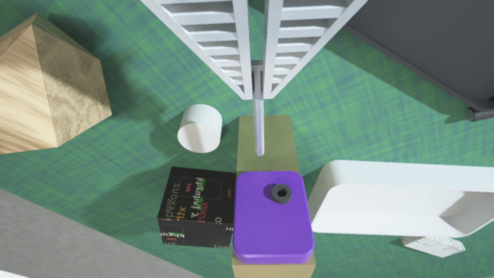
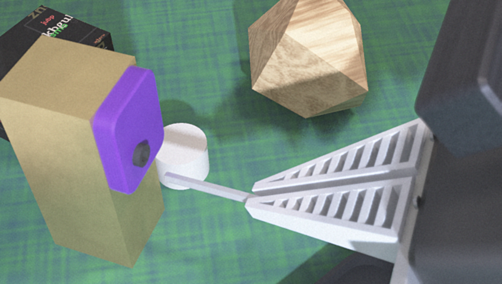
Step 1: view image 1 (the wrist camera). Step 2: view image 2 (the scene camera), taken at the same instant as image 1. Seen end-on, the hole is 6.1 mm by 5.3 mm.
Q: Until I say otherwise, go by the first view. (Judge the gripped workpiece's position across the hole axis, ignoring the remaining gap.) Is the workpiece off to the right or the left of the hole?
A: It's off to the left.

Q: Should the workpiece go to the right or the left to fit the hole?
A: It should go to the right.

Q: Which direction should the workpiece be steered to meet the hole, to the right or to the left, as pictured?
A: It should be steered to the right.

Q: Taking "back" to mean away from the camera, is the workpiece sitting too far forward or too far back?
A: too far back

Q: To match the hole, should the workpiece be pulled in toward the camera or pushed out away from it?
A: Pulled in
